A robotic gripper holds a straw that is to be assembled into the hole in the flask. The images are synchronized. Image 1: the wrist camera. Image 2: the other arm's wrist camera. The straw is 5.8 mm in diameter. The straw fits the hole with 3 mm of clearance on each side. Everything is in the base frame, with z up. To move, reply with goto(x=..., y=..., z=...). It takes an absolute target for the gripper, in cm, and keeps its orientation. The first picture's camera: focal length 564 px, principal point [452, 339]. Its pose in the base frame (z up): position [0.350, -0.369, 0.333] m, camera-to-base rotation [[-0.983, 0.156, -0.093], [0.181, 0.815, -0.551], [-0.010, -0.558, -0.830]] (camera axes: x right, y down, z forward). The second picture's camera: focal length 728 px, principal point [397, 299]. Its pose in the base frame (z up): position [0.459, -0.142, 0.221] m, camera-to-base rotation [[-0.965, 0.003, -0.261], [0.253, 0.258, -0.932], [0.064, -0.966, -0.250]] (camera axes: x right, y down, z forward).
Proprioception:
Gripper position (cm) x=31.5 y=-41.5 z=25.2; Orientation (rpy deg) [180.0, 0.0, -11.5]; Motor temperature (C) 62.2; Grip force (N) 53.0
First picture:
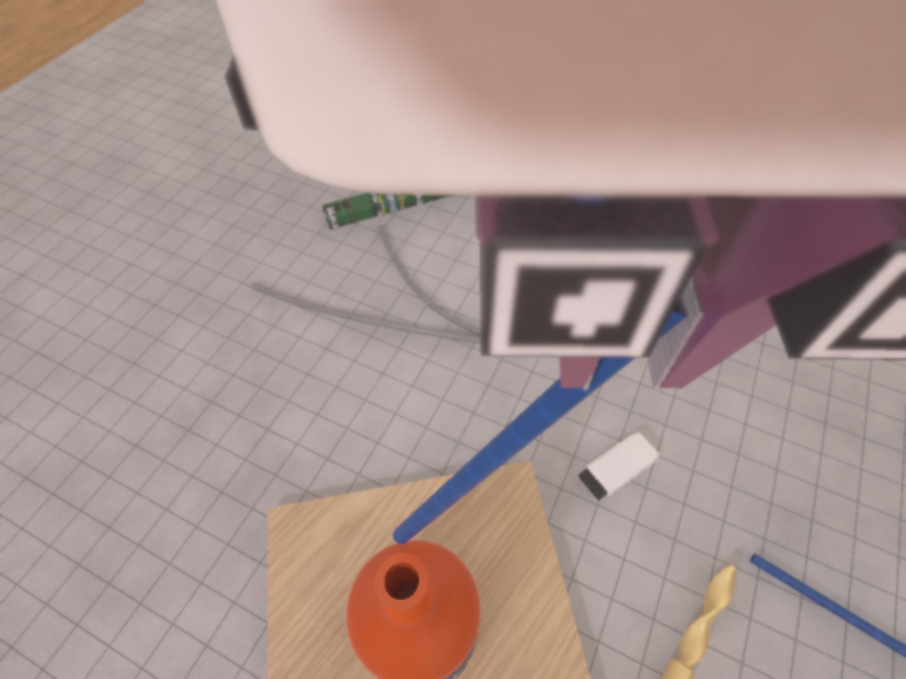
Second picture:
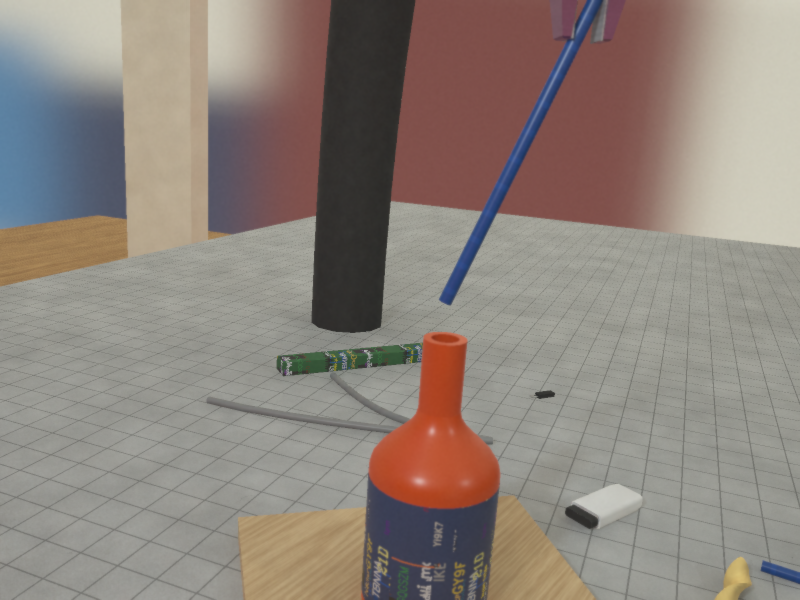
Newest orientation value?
[180.0, 0.0, -11.5]
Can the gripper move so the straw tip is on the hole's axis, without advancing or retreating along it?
goto(x=31.7, y=-40.4, z=25.2)
